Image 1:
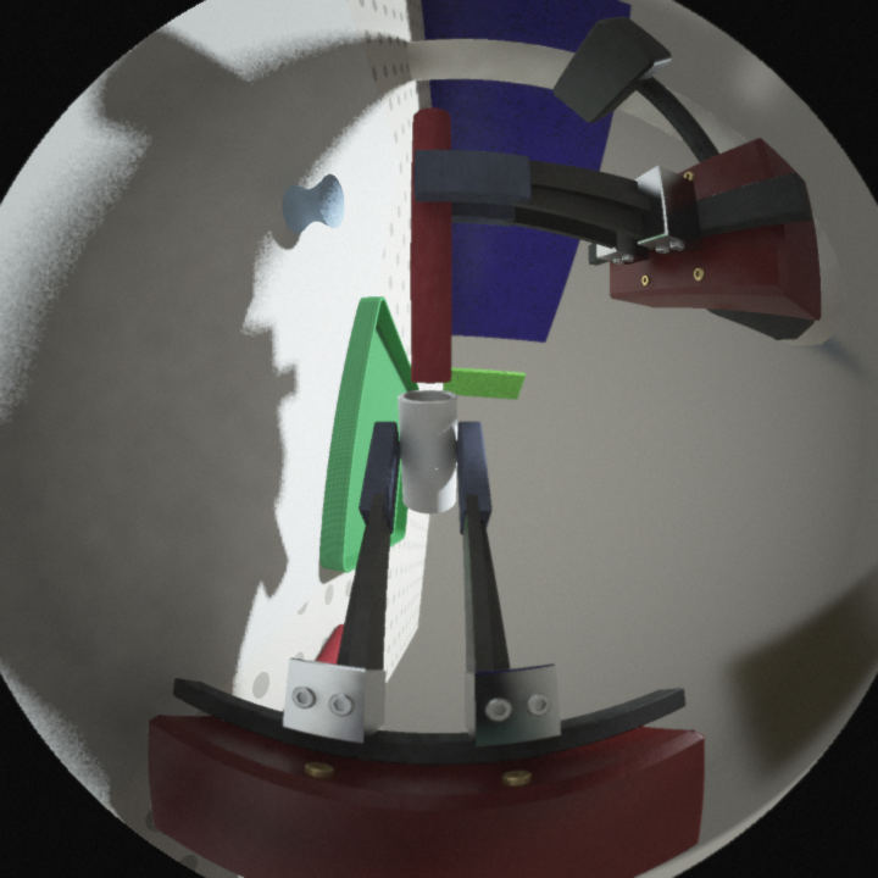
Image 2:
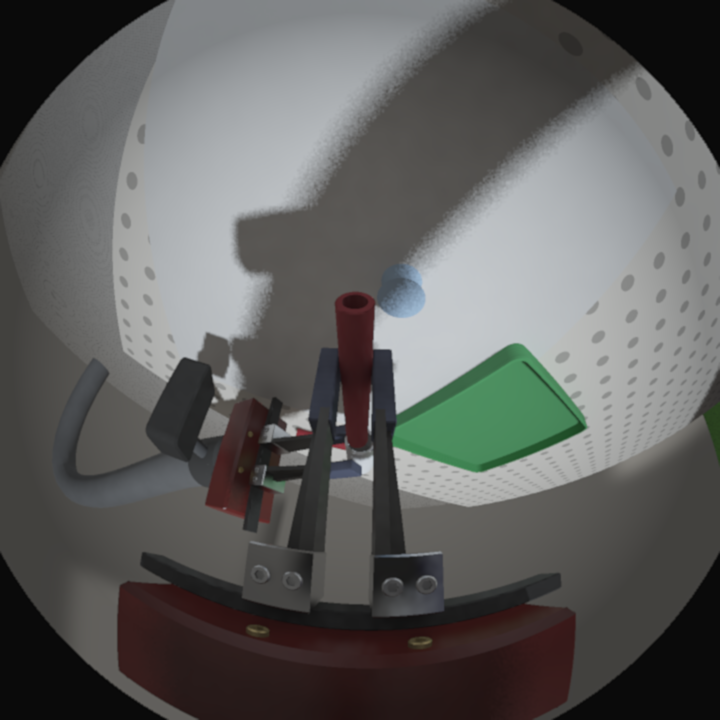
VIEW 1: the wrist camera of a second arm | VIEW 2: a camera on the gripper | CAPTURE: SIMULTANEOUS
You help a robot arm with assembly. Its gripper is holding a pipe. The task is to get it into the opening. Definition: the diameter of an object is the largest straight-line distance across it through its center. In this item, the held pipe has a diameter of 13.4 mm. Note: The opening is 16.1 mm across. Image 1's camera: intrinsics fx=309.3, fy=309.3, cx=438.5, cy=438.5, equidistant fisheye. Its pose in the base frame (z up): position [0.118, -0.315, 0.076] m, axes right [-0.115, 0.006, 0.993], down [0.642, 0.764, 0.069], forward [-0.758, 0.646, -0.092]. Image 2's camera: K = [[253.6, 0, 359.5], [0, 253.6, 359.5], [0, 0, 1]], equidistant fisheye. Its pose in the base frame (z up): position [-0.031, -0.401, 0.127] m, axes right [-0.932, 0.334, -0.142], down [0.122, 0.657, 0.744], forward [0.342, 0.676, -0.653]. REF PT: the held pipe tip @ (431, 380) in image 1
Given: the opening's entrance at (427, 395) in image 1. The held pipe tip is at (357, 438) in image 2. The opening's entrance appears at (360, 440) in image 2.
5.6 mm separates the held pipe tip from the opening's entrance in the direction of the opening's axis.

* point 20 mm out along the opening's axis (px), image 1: (427, 336)
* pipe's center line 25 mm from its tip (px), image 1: (430, 304)
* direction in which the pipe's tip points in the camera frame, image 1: [0.00, 0.94, 0.35]
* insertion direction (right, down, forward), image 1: [0.00, 0.94, 0.35]
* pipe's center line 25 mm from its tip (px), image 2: (356, 418)
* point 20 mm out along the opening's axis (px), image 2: (360, 426)
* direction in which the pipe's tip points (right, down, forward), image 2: [0.00, 0.68, 0.73]
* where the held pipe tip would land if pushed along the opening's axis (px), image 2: (357, 442)
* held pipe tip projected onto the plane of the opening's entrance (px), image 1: (431, 396)
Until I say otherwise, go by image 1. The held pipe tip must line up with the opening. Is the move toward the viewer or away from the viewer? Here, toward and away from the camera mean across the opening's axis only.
away
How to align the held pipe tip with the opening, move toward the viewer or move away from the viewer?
away
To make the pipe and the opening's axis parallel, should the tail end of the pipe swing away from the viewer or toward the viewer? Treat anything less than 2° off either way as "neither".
neither
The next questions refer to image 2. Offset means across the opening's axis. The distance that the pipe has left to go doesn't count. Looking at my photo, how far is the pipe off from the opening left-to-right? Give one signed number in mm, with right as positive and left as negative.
-2.1 mm
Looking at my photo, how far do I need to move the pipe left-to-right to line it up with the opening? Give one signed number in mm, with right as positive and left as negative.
+2.1 mm
